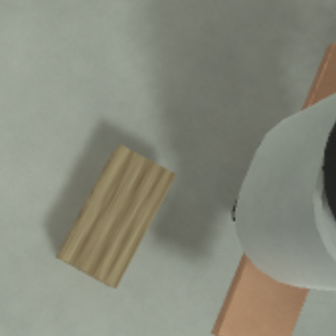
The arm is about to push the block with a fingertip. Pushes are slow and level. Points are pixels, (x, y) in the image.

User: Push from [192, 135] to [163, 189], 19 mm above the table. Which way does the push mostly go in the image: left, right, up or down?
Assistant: down

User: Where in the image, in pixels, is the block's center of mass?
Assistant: [113, 217]

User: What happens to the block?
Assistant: It slides, and turns clockwise by about 5° (seen from above).
